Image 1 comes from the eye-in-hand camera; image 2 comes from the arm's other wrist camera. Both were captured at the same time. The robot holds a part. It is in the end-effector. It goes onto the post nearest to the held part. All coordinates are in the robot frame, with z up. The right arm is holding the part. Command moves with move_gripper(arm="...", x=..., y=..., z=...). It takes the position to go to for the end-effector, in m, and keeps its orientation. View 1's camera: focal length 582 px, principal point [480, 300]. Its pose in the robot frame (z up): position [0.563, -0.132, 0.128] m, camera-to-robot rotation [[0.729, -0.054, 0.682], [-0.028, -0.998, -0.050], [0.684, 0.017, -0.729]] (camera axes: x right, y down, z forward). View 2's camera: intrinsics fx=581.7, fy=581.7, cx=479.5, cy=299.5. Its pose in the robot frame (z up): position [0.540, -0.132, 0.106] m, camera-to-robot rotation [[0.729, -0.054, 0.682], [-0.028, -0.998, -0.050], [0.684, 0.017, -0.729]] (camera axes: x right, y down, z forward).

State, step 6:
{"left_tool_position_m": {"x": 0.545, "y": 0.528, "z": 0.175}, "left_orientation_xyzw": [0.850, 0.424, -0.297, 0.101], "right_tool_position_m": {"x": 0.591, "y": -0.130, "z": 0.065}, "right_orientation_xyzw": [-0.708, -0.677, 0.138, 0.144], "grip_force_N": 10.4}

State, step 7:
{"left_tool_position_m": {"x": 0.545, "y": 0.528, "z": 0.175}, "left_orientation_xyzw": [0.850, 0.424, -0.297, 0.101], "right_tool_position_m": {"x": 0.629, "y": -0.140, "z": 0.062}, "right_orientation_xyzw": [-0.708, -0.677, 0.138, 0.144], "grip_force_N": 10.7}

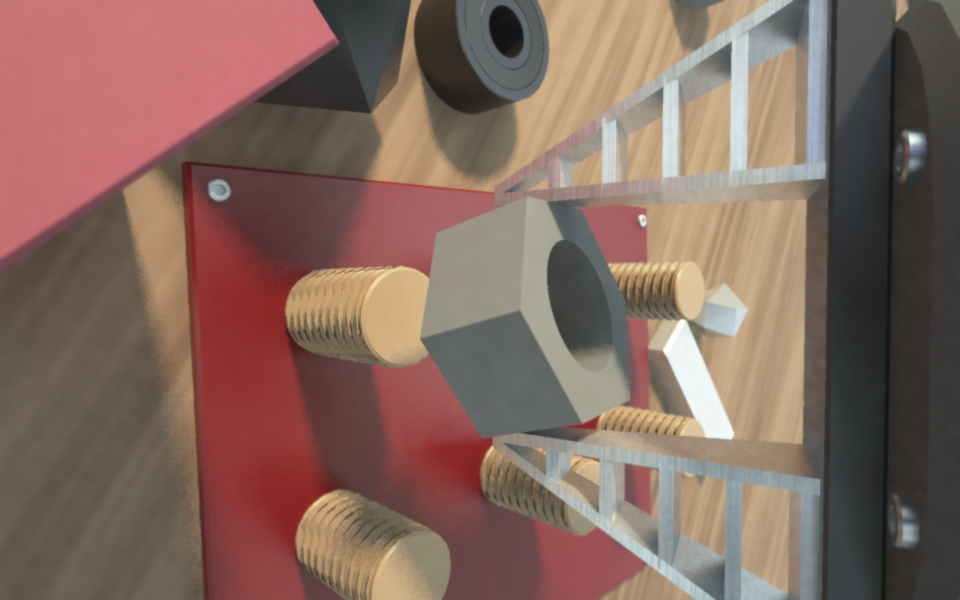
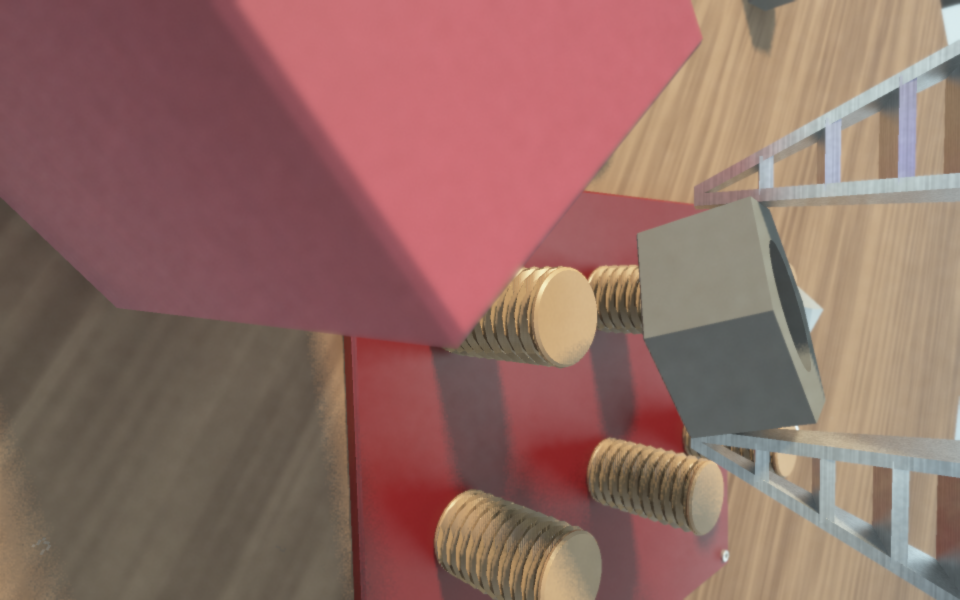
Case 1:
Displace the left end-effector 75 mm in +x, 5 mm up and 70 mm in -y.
move_gripper(arm="left", x=0.620, y=0.458, z=0.180)
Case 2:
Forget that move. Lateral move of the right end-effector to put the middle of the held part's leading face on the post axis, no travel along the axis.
move_gripper(arm="right", x=0.628, y=-0.139, z=0.062)
